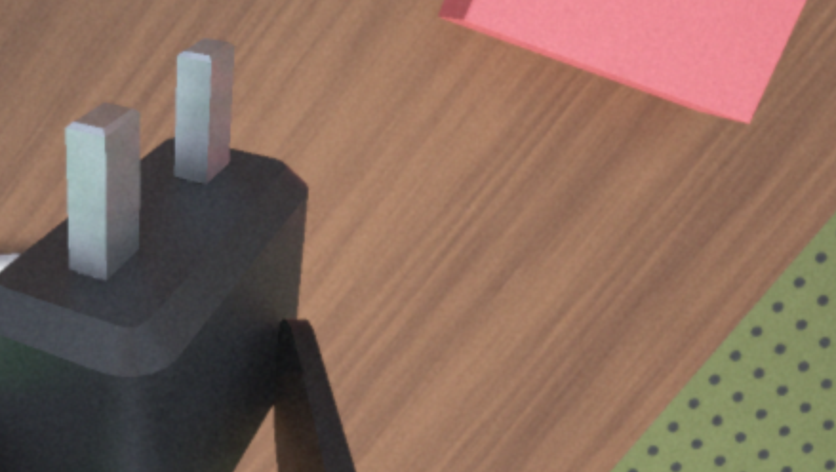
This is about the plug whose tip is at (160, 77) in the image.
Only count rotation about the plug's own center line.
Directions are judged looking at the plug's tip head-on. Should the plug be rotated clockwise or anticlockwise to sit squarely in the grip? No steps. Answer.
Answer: anticlockwise
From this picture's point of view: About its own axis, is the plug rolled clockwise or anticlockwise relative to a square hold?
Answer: clockwise
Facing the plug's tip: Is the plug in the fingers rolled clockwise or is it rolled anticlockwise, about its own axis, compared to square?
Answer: clockwise
